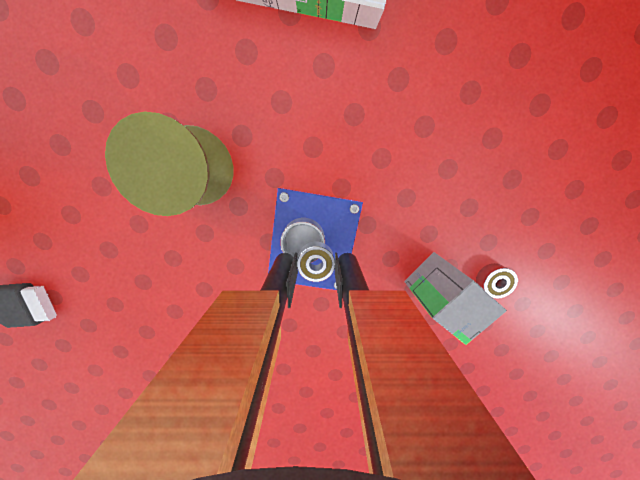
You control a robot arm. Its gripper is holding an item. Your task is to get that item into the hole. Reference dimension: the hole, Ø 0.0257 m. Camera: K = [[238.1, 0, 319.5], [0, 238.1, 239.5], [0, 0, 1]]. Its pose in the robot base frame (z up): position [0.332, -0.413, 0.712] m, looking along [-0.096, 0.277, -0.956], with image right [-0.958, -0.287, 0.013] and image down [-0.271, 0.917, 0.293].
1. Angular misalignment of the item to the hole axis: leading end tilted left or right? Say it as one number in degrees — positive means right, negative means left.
-2
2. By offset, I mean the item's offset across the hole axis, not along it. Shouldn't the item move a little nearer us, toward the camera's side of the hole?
Yes
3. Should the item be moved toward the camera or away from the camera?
toward the camera
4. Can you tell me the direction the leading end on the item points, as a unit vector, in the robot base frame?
[0.03, 0.01, -1.00]
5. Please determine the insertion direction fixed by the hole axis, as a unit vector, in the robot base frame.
[0.00, 0.00, -1.00]
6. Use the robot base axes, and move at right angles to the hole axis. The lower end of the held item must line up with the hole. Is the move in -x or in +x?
+x
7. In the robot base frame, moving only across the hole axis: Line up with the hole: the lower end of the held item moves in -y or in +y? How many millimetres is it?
-y, 7.3 mm
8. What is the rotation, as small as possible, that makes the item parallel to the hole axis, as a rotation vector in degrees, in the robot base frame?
[0, 1, 0]
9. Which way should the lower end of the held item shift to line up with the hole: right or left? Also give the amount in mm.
left, 9.9 mm
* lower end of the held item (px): [315, 258]
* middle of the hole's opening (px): [302, 243]
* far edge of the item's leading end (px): [314, 274]
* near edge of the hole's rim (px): [304, 225]
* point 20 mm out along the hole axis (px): [300, 253]
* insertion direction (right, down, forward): [-0.01, -0.29, 0.96]
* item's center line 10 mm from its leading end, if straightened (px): [315, 264]
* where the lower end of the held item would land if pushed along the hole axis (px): [315, 257]
